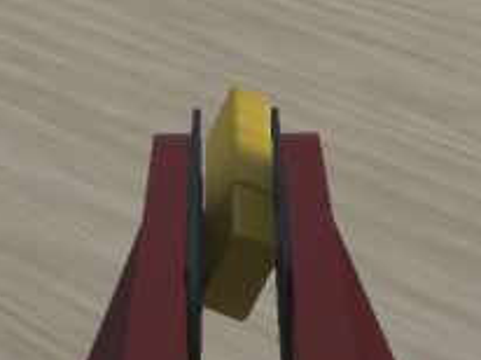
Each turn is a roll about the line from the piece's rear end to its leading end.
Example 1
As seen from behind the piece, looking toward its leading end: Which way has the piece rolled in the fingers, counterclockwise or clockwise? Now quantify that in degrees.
clockwise, 25 degrees
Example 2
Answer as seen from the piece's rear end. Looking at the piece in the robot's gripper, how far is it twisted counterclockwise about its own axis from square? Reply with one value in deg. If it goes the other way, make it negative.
-25
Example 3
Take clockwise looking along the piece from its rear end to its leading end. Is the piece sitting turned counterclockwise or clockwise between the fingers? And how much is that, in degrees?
clockwise, 25 degrees
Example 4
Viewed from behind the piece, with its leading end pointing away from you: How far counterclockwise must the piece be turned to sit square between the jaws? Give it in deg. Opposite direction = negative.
25
